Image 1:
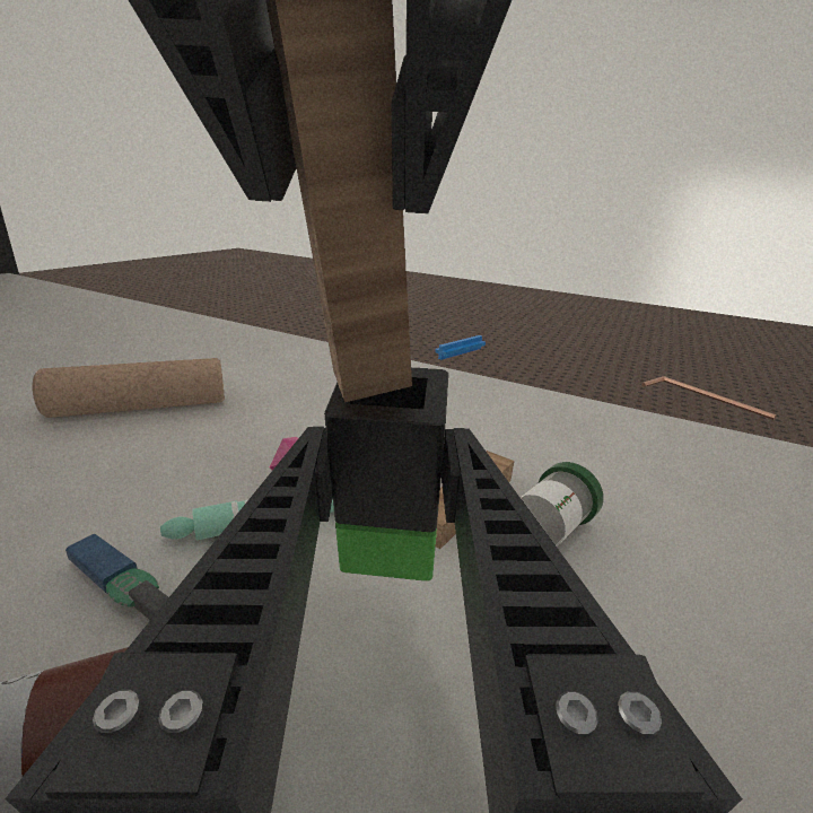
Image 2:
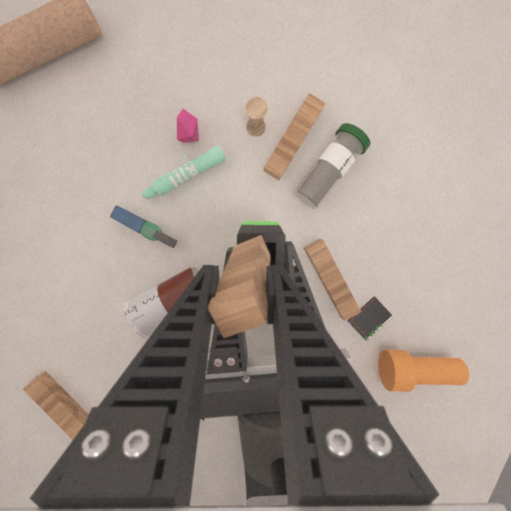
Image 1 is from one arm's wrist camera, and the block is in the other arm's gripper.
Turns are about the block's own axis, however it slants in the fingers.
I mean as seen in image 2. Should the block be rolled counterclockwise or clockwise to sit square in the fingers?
Clockwise
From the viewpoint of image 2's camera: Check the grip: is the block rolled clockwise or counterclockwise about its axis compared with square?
Counterclockwise
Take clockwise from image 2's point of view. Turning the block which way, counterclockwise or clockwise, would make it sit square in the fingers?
Clockwise
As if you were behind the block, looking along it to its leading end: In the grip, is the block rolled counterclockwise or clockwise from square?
Counterclockwise
